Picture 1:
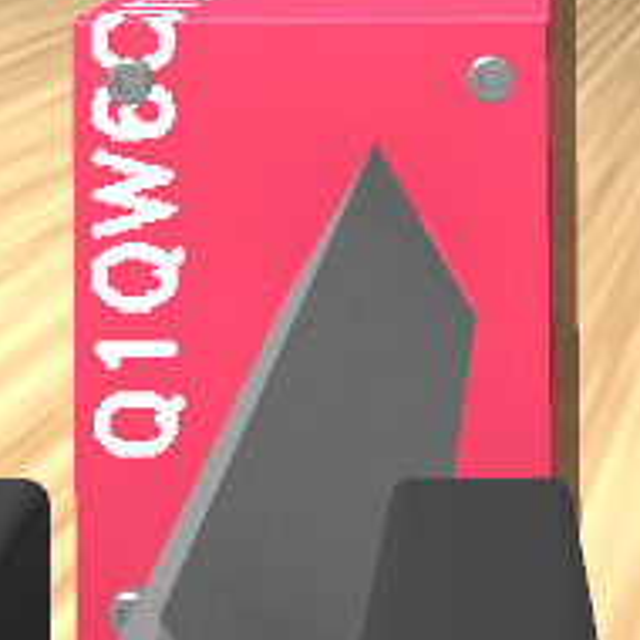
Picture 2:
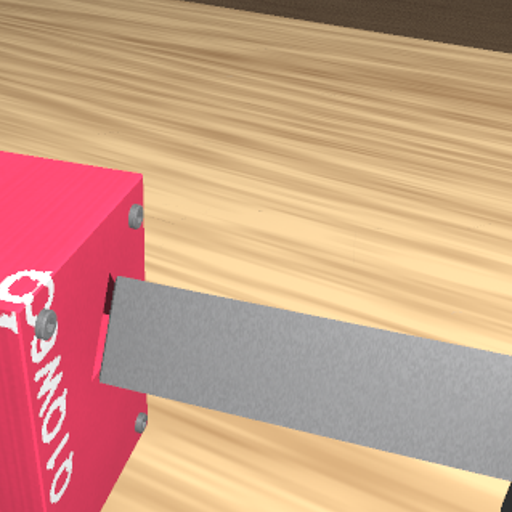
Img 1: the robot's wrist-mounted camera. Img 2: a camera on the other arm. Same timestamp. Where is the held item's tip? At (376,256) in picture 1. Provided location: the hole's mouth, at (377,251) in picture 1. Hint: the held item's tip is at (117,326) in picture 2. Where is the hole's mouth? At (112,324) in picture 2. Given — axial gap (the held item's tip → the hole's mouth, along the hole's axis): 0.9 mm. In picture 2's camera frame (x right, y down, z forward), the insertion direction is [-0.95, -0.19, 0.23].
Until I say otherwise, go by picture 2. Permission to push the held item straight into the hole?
Yes. It's lined up and straight, so slide it straight in.
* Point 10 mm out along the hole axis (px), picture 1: (364,289)
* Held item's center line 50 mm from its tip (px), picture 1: (279,533)
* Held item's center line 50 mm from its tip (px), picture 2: (412,391)
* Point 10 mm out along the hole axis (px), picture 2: (166,336)
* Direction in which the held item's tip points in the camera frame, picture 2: [-0.95, -0.20, 0.23]
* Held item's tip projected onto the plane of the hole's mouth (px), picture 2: (112,325)
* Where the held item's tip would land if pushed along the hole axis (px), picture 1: (377,253)
